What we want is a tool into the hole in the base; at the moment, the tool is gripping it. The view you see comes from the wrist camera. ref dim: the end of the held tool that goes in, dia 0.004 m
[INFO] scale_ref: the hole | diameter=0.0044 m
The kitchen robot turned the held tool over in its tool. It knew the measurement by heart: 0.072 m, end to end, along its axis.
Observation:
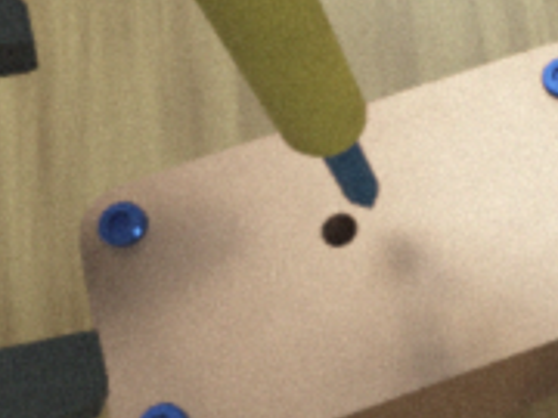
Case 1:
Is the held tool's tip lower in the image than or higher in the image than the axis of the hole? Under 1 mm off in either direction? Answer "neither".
higher
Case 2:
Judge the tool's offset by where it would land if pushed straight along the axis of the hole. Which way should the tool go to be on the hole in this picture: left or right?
left
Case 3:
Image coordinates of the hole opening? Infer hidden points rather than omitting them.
(339, 229)
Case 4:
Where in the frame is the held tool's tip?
(371, 207)
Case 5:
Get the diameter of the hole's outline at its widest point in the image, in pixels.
39
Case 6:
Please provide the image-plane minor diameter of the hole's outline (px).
34
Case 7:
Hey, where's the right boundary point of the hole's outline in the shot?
(358, 229)
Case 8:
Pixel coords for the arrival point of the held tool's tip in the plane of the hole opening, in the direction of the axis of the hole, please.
(380, 219)
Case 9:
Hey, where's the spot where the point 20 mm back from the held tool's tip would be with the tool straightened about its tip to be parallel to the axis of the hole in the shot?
(317, 138)
